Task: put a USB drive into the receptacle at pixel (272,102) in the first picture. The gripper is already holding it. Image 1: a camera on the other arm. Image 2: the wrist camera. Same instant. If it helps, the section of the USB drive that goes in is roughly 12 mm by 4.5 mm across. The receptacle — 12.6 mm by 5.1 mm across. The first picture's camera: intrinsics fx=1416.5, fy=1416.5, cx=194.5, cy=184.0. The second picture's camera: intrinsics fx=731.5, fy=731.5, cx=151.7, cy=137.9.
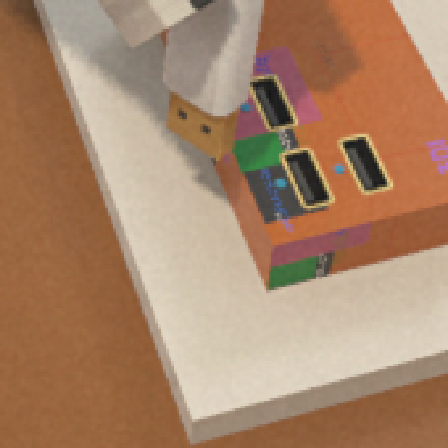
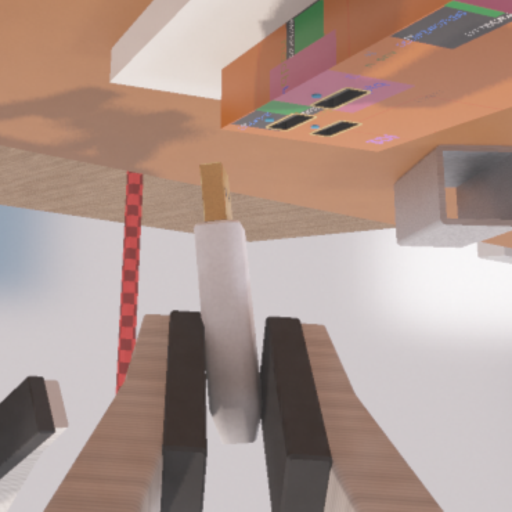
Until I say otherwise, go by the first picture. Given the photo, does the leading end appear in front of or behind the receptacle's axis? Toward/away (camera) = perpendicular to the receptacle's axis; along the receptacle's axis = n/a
In front
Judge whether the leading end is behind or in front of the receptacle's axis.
In front
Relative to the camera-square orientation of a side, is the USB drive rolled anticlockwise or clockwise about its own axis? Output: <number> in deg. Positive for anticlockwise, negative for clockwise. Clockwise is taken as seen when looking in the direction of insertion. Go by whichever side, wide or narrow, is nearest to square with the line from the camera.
-34
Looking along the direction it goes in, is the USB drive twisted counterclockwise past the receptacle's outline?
Yes.
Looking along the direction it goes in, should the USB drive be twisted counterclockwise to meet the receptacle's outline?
No.
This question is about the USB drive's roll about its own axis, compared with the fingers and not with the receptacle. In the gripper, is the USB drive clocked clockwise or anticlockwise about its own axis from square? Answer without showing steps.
Anticlockwise
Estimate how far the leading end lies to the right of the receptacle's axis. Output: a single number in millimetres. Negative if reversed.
-12.9
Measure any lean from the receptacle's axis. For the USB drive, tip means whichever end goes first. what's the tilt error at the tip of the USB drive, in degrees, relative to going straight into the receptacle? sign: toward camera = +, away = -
+6°
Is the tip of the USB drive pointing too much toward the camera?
Yes
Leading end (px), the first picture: x=199, y=138
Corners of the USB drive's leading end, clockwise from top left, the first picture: x=165, y=128, x=181, y=115, x=233, y=148, x=217, y=161
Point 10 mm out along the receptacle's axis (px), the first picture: x=276, y=68
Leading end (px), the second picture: x=214, y=169
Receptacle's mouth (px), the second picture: x=339, y=98
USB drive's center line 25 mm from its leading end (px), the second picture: x=225, y=291
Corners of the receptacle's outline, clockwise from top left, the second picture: x=311, y=105, x=346, y=88, x=369, y=91, x=332, y=108
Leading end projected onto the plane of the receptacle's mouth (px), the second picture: x=215, y=104
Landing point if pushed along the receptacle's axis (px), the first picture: x=196, y=186
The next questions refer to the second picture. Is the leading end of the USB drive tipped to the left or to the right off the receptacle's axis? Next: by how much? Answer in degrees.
Left, 7°
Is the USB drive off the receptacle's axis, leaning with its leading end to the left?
Yes
